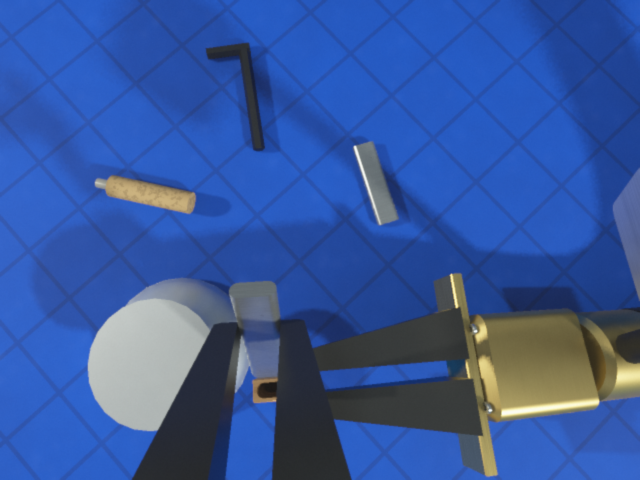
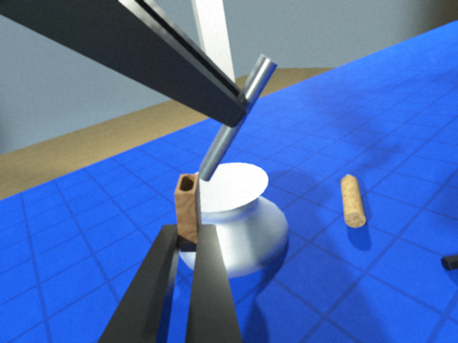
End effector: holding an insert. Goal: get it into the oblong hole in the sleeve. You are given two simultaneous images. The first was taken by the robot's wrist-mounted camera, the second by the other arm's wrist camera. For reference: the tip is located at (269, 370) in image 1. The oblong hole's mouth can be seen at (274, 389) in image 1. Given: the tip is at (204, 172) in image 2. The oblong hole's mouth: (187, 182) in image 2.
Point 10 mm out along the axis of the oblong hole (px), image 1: (271, 392)
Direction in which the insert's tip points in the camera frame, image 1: [0.01, 0.70, 0.71]
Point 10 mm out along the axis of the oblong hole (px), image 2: (185, 161)
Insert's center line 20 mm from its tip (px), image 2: (227, 132)
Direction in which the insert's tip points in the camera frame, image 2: [-0.47, 0.78, 0.42]
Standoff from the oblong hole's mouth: 4.2 mm
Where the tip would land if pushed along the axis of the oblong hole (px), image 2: (205, 181)
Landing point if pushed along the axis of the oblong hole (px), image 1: (270, 369)

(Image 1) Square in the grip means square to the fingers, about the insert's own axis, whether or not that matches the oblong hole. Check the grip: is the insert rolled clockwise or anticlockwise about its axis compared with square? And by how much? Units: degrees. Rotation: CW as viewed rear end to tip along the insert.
1° anticlockwise

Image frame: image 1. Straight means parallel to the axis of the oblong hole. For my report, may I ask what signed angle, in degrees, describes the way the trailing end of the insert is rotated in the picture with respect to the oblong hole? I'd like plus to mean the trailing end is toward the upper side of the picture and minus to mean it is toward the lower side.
+28°

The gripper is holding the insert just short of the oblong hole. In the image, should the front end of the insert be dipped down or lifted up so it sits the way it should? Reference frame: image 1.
up

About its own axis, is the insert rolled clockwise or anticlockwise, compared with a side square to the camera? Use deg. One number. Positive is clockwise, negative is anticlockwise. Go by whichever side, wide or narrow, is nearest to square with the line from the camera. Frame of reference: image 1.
+12

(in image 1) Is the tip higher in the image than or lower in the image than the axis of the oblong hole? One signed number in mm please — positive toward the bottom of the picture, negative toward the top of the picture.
-7.2

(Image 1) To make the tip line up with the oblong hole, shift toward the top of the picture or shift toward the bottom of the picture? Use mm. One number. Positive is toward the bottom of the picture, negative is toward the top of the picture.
+7.2

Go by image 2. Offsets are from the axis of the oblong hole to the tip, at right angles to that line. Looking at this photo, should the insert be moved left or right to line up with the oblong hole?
It should be moved left.
